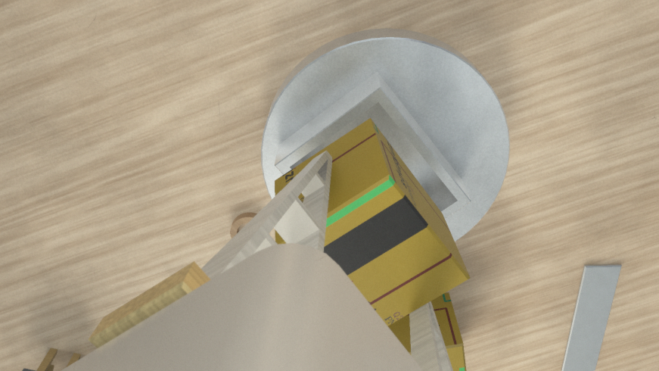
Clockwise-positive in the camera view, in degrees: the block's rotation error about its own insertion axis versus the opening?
4°
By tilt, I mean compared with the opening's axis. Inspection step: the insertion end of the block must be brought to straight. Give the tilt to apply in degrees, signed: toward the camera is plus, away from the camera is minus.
-6°
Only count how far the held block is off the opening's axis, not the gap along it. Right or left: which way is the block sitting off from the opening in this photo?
left
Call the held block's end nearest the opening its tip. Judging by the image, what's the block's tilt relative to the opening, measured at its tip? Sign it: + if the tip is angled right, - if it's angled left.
-5°
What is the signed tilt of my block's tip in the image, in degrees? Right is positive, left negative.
-5°
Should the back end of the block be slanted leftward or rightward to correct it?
It should be slanted leftward.
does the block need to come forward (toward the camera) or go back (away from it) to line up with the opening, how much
back, 3.1 mm
